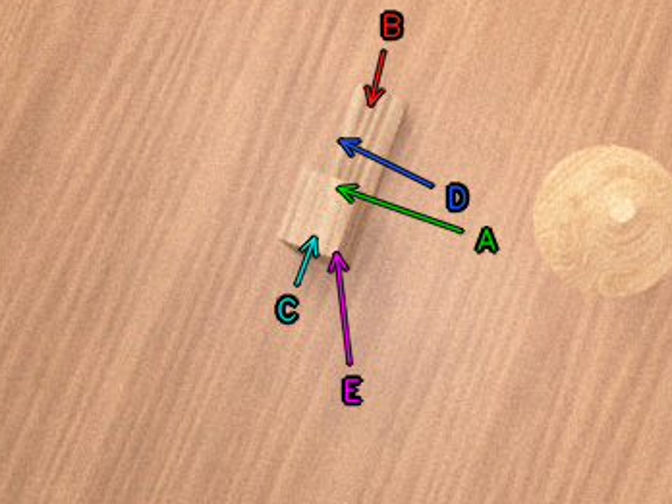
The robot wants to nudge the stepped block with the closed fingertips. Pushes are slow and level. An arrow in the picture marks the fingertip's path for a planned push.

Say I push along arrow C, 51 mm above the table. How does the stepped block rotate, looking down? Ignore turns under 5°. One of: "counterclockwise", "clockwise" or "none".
none
